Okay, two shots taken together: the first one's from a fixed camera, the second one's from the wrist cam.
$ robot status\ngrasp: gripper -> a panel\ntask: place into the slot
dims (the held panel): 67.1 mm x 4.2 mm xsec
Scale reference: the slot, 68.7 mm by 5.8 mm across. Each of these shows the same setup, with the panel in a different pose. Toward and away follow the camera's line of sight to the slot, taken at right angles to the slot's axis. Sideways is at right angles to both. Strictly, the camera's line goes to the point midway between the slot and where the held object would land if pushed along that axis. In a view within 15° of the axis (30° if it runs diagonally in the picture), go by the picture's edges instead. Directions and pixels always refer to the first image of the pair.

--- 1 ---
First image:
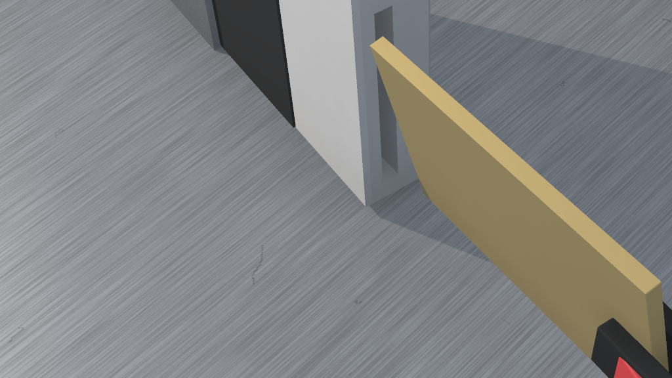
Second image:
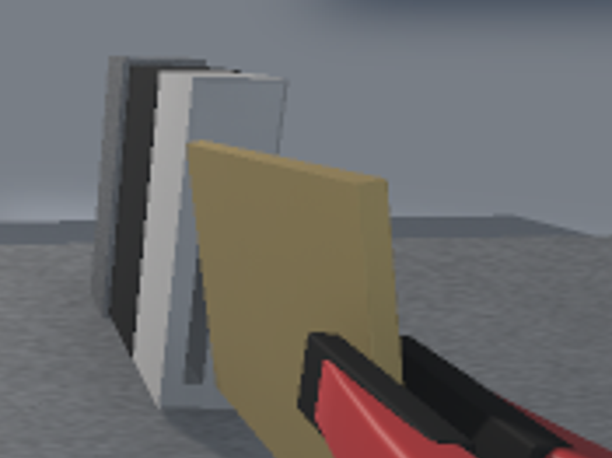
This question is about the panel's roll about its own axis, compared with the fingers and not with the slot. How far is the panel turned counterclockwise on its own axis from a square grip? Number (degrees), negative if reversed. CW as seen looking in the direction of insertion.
12
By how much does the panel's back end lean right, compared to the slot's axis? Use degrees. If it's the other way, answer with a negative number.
2
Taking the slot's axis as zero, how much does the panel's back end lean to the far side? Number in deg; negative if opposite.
-3
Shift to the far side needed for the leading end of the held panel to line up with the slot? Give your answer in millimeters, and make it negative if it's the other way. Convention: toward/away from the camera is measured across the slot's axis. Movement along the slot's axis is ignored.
6
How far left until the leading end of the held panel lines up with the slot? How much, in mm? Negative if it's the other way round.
-1
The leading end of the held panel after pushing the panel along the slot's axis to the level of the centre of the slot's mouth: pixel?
(377, 93)

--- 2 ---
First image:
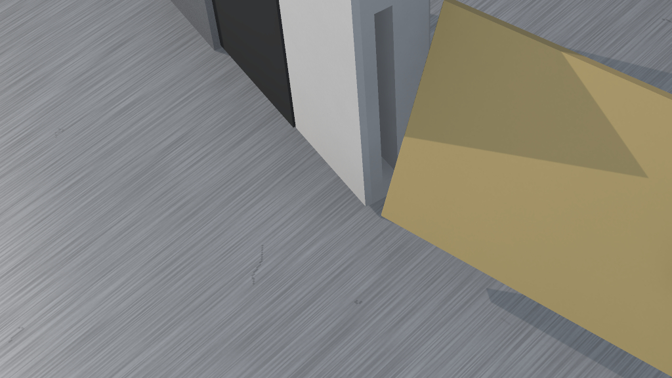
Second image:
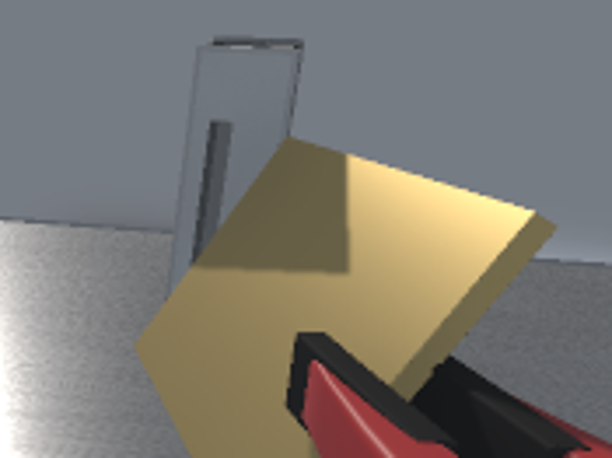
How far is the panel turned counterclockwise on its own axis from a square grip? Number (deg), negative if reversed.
-30
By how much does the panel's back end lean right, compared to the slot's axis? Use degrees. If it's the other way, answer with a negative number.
17
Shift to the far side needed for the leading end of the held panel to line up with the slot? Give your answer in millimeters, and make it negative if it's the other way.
0
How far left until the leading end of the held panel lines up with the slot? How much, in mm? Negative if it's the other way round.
3
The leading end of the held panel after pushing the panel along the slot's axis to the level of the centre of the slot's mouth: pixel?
(395, 92)

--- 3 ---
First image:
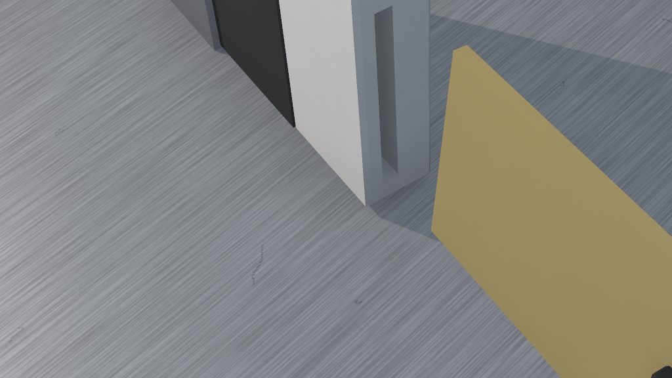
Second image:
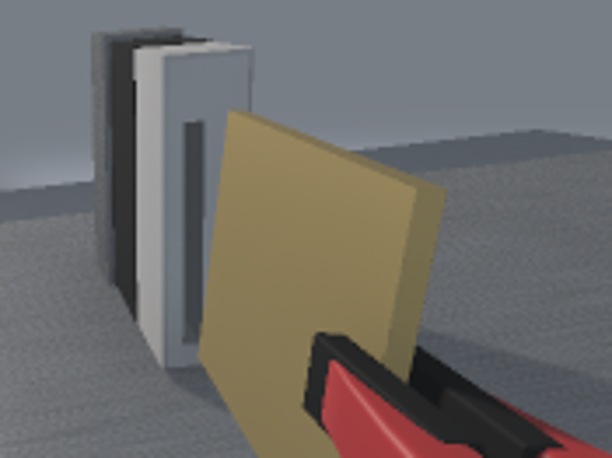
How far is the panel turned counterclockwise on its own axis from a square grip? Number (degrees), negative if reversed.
0
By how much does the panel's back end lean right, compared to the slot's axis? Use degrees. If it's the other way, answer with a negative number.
-1
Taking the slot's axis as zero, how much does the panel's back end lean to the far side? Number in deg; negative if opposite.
-1
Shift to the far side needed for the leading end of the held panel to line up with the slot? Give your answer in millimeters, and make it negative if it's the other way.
6
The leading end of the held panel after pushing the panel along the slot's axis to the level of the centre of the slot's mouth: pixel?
(385, 83)

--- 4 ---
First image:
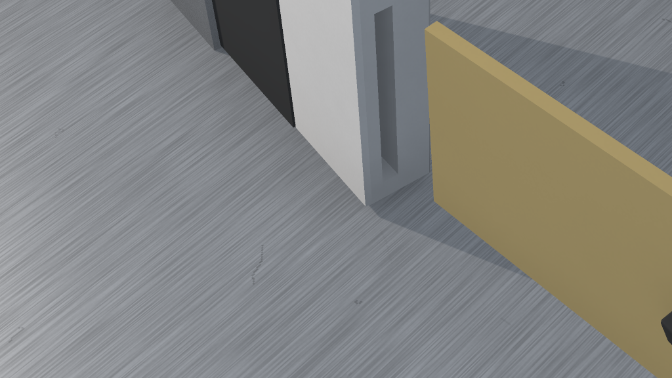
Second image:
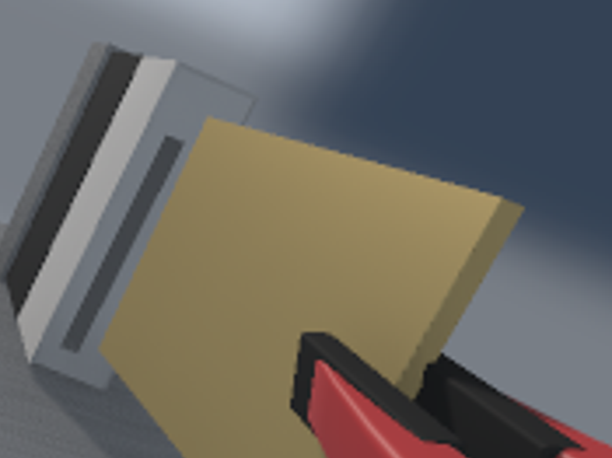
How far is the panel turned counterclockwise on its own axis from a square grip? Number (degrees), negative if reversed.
-20
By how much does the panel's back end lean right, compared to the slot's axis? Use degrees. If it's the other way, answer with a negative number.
7
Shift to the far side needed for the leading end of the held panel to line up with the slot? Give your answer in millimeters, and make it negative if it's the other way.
7
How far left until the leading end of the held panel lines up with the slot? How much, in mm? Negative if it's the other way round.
6
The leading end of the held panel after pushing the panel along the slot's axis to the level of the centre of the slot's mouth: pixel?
(391, 75)
